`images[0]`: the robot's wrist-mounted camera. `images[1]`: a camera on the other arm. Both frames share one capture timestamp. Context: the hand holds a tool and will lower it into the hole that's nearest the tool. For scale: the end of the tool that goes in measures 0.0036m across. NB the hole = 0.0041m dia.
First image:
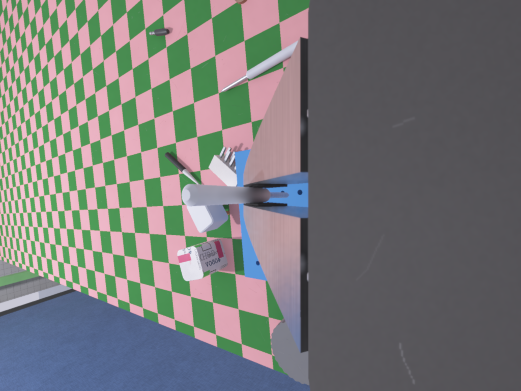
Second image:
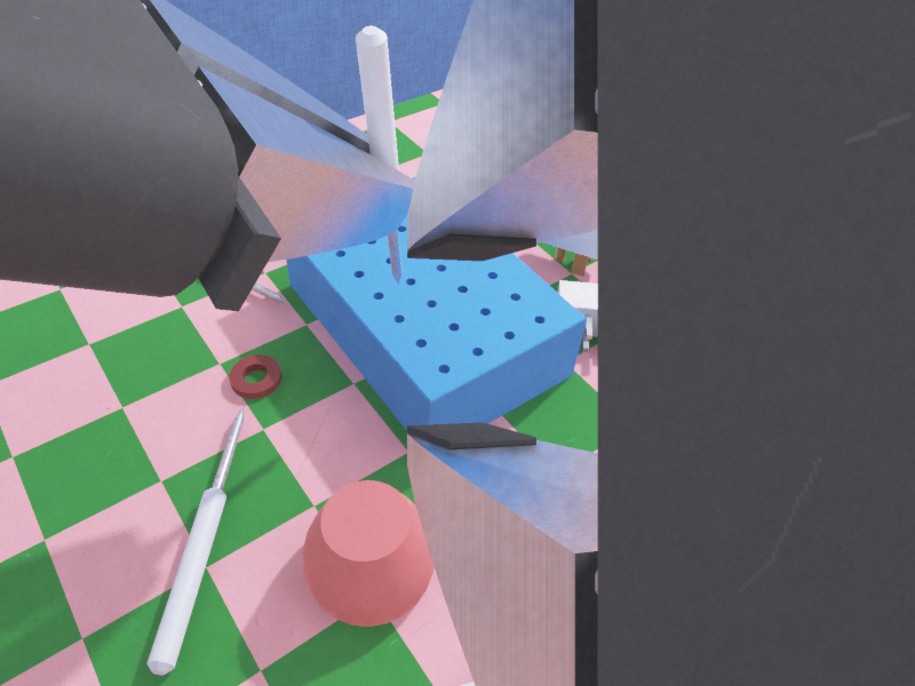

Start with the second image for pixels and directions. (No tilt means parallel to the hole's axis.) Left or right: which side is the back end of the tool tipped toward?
Left
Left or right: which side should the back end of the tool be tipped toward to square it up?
Right
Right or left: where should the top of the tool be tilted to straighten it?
right
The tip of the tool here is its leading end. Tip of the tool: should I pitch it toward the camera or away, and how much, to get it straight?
Toward, 7°
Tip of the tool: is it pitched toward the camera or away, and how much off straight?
Away, 7°
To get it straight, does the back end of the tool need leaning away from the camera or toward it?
Away from the camera
